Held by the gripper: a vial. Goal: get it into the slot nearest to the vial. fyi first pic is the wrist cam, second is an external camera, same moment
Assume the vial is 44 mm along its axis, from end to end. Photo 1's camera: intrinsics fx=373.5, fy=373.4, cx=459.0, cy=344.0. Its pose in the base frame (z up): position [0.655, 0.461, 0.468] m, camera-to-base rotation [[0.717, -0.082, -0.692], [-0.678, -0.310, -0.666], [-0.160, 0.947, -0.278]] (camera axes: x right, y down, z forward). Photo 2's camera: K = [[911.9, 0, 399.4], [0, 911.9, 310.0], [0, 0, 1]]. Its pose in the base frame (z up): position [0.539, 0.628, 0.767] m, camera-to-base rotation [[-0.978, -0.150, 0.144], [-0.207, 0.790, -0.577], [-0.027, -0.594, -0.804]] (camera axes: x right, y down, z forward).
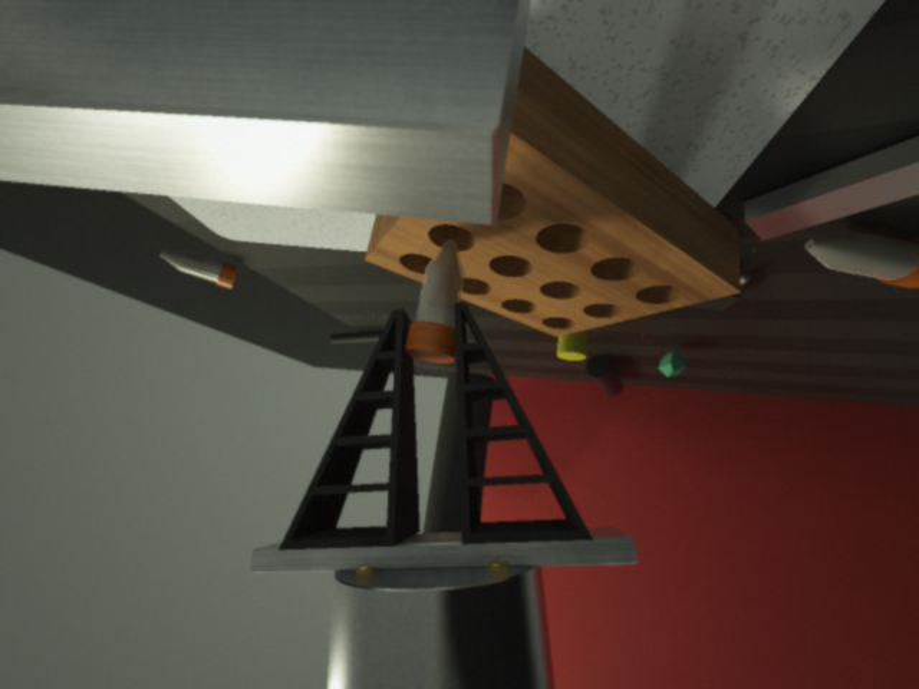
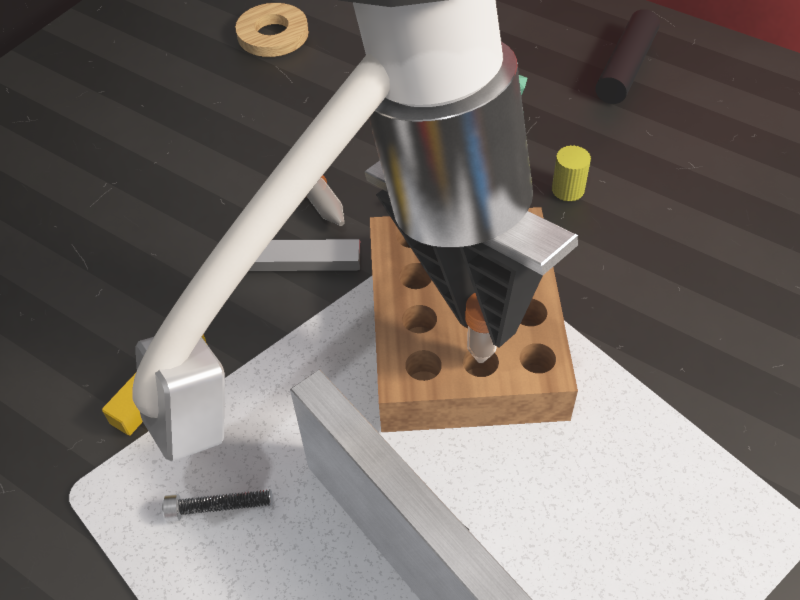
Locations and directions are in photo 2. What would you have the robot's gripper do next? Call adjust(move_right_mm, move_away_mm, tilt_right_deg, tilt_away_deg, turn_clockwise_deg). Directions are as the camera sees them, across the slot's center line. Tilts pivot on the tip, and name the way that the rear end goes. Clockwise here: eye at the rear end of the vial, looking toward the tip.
adjust(0.0, 0.0, 0, 0, 0)
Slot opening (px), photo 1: (451, 238)
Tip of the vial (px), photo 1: (451, 242)
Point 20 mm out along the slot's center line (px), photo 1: (442, 287)
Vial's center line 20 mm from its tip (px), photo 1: (441, 291)
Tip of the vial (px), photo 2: (480, 360)
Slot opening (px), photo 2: (480, 361)
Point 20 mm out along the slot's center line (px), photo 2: (482, 338)
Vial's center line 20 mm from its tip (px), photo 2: (482, 336)
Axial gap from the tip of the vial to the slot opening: 1.5 mm
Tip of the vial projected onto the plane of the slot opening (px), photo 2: (480, 361)
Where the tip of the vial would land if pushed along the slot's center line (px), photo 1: (451, 238)
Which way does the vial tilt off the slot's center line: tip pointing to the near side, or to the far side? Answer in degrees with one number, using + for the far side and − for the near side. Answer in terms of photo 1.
0.0
